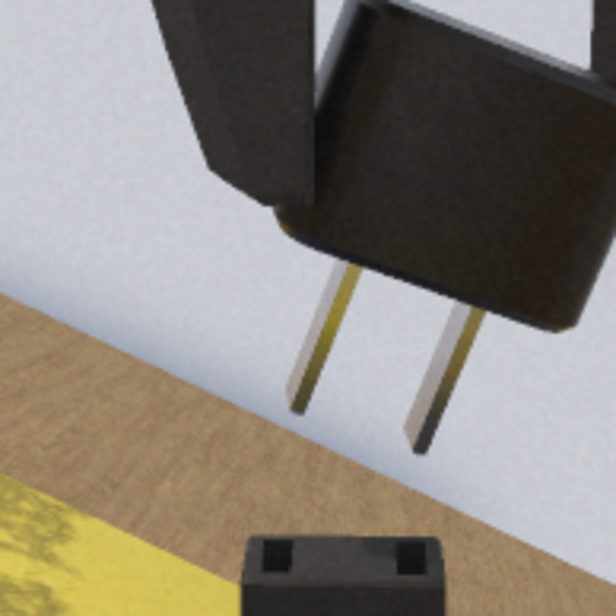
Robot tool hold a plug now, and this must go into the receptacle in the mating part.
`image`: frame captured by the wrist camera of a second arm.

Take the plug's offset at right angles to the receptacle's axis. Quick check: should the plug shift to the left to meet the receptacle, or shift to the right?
It should shift to the left.

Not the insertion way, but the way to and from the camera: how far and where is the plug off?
8 mm too far from the camera

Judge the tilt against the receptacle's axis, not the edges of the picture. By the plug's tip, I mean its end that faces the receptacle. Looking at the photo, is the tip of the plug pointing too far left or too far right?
It's pointing too far left.

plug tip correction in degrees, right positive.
20
